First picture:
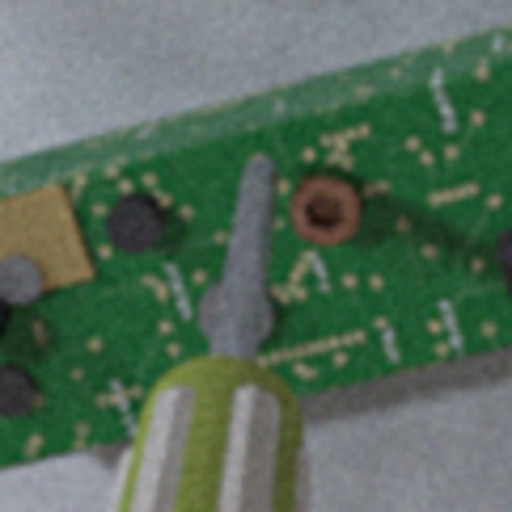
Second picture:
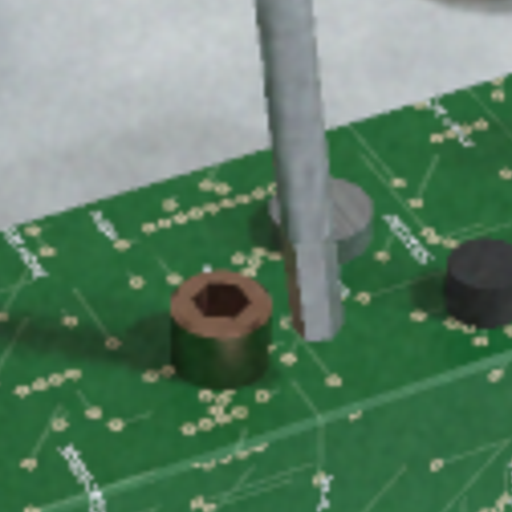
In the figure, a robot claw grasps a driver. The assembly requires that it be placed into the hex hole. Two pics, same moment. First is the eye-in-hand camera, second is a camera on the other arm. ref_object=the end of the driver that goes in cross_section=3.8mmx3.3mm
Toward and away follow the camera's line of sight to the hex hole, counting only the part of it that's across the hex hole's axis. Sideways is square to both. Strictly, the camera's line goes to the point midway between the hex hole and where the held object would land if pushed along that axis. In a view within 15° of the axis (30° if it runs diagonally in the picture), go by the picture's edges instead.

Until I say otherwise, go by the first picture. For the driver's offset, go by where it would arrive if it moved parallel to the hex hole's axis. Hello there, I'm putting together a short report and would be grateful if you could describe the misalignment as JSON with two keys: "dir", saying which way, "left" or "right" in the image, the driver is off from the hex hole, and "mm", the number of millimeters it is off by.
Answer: {"dir": "left", "mm": 7.6}
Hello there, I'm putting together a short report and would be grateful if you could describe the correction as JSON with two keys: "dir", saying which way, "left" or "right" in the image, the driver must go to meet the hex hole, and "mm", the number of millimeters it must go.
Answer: {"dir": "right", "mm": 7.6}
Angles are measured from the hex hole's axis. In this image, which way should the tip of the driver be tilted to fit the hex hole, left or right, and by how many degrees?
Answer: Right, 5 degrees
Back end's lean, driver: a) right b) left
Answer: a
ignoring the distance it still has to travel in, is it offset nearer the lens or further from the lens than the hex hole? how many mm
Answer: nearer the lens, 1.3 mm
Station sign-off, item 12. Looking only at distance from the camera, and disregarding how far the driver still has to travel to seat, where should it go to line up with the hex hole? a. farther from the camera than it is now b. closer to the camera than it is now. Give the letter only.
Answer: a
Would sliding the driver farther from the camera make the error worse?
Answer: No
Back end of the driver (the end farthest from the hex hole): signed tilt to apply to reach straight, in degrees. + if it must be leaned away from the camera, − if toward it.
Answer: 5°
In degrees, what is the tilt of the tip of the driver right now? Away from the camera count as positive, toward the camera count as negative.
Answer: +5°
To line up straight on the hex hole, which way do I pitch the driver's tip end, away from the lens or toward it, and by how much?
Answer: Toward the lens, 5°
